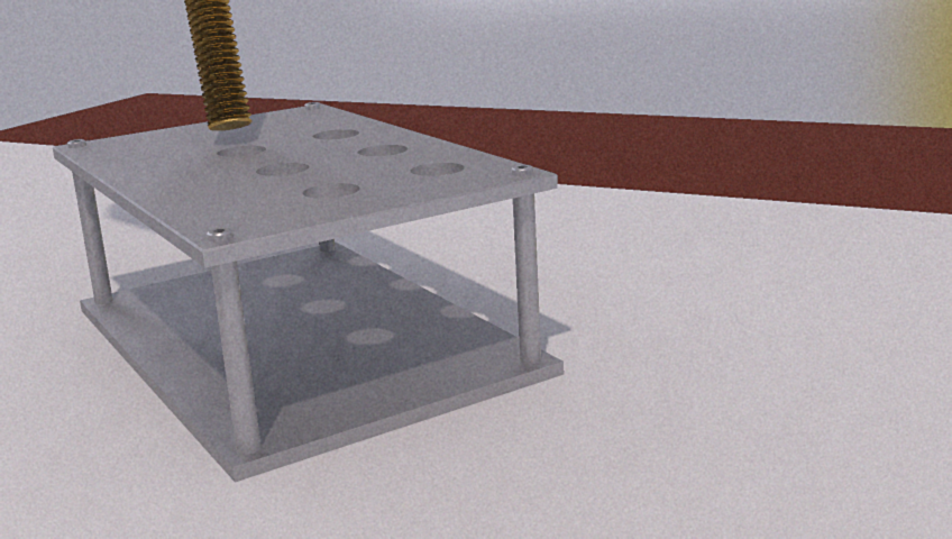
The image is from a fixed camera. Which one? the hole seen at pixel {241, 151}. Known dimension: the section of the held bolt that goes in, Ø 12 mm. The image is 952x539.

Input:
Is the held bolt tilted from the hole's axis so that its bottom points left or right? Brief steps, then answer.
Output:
Bottom at [230, 126]
30 mm back along its center line: [209, 15]
If it were straight, that would be at [215, 10]
The difference has a component of 7.0 px left
At about 3.94 px/mm, that's 7.0 / 3.94 = 1.8 mm
Its top leans asin(1.8 / 30) = 3° that way, so its bottom points right
=> right
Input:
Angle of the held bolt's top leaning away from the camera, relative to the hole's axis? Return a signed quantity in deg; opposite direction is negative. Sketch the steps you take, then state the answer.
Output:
If it were straight, the held bolt would be seen about 79° from end-on
It's seen about 101° from end-on
Its top leans 101 - 79 = 22° farther from the camera, so its bottom points closer to the camera
=> 22
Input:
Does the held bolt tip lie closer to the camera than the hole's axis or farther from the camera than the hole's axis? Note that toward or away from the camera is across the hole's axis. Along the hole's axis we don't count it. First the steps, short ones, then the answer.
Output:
Bottom at [230, 126], hole at [241, 151]
Gap along the axis ≈ 4.9 mm
Pushed straight in, it lands at [232, 144]
Its miss has a component of 7.7 px farther from the camera
Scale that way ≈ 0.79 px/mm
Offset = 7.7 / 0.79 = 9.7 mm
=> farther
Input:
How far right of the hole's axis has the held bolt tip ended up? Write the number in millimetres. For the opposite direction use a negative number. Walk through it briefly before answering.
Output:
Bottom at [230, 126], hole at [241, 151]
Gap along the axis ≈ 4.9 mm
Pushed straight in, it lands at [232, 144]
Its miss has a component of 7.9 px left
Scale that way ≈ 3.91 px/mm
Offset = 7.9 / 3.91 = 2.0 mm
=> -2.0
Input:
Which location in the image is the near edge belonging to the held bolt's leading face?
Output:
[229, 122]
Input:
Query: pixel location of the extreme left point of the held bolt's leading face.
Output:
[208, 129]
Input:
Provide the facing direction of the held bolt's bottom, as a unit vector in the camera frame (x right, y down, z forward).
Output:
[0.19, 0.98, -0.03]
